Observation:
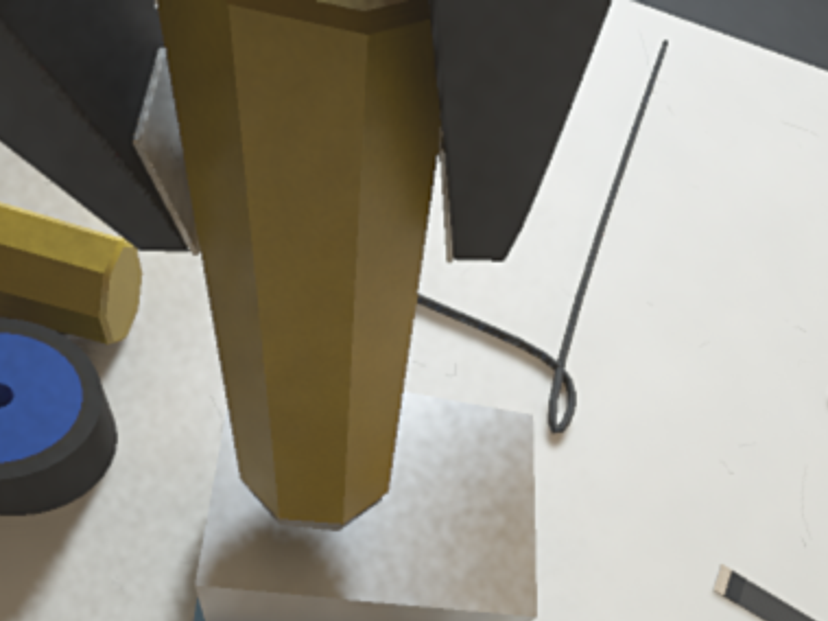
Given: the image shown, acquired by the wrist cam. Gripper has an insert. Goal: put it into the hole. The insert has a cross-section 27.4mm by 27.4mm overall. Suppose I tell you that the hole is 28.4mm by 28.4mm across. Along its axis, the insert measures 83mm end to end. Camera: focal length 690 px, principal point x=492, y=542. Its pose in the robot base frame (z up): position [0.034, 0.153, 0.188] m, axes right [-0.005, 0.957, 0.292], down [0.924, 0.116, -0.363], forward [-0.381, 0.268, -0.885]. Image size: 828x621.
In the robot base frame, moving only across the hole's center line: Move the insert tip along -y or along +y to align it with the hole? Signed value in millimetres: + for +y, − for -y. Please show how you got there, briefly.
Move right ≈ -0.4 mm, along [0.03, 1.00, 0.00]
Move to the far side ≈ 5.4 mm, along [-1.00, 0.03, 0.00]
y: -0.4 × 1.0 + 5.4 × 0.03 = -0.2 mm
So: -0.2

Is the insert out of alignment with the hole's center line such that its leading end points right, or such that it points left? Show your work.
Leading end at x=318, y=465
50 mm back along its center line: x=317, y=243
If it were straight, that would be at x=345, y=287
The difference has a component of 34.7 px left
At about 7.93 px/mm, that's 34.7 / 7.93 = 4.4 mm
Its top leans asin(4.4 / 50) = 5° that way, so its leading end points right
So: right

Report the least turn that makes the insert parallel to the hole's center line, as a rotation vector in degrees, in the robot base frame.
[-5, 8, 0]

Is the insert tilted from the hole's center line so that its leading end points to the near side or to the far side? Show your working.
Leading end at x=318, y=465
50 mm back along its center line: x=317, y=243
If it were straight, that would be at x=345, y=287
The difference has a component of 39.8 px to the far side
At about 5.88 px/mm, that's 39.8 / 5.88 = 6.8 mm
Its top leans asin(6.8 / 50) = 8° that way, so its leading end points to the near side
So: near side

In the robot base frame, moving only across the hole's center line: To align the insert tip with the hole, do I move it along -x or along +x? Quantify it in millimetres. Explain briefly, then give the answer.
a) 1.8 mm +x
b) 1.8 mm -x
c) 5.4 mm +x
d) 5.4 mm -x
Move right ≈ -0.4 mm, along [0.03, 1.00, 0.00]
Move to the far side ≈ 5.4 mm, along [-1.00, 0.03, 0.00]
x: -0.4 × 0.03 + 5.4 × -1.0 = -5.4 mm
So: d

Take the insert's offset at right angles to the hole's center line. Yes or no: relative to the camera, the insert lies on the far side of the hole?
No

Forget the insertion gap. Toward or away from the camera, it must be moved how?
Away from the camera

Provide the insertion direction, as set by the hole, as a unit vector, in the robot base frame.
[0.00, 0.00, -1.00]
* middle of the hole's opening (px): x=316, y=466
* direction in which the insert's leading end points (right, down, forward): [-0.21, 0.50, 0.84]
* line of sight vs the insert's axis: 36°
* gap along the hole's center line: 11.2 mm
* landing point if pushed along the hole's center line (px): x=315, y=489
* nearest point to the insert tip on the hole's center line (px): x=320, y=440
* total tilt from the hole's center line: 9°
